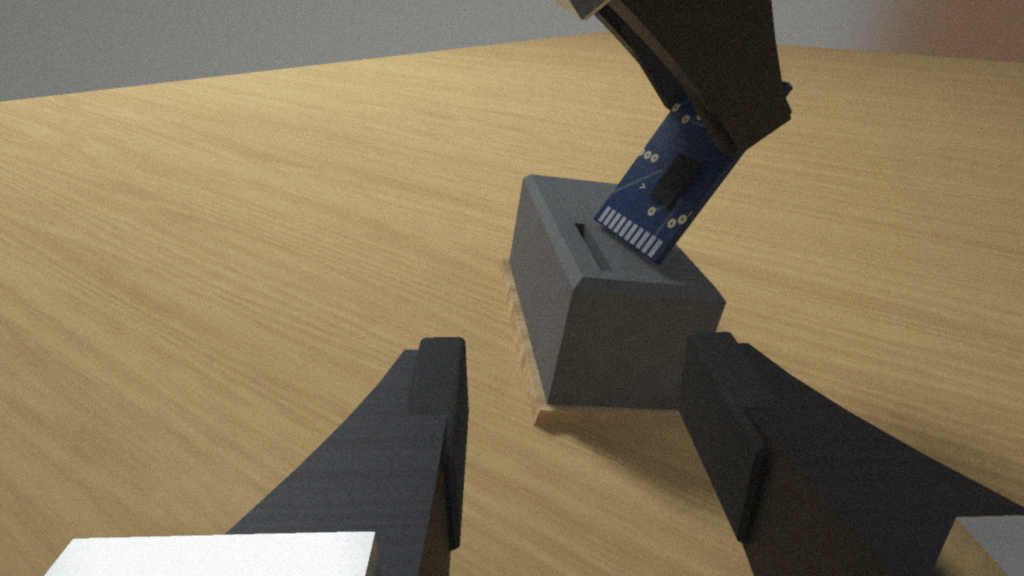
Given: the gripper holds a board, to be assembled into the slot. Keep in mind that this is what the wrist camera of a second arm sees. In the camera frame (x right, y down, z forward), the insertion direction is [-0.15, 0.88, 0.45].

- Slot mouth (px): [592, 245]
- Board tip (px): [623, 240]
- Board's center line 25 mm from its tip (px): [701, 135]
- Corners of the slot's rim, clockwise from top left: [573, 222], [584, 224], [614, 271], [601, 270]
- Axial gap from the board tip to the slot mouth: 1 mm
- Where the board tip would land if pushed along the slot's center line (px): [622, 246]
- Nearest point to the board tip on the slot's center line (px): [593, 239]
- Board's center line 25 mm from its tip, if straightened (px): [656, 115]
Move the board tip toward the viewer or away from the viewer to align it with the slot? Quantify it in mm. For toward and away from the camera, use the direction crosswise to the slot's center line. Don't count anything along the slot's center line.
Toward, 3 mm
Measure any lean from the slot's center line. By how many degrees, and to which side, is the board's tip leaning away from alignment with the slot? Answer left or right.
22 degrees, left
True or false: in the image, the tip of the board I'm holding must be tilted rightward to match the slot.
True
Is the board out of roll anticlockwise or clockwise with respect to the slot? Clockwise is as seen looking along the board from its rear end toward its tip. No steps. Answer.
Anticlockwise
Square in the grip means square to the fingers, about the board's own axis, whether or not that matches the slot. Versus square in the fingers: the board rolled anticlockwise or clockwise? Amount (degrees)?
Anticlockwise, 12 degrees
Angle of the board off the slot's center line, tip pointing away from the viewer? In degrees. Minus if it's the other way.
-20
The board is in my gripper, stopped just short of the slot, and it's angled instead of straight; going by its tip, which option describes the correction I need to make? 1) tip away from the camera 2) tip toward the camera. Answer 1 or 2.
1
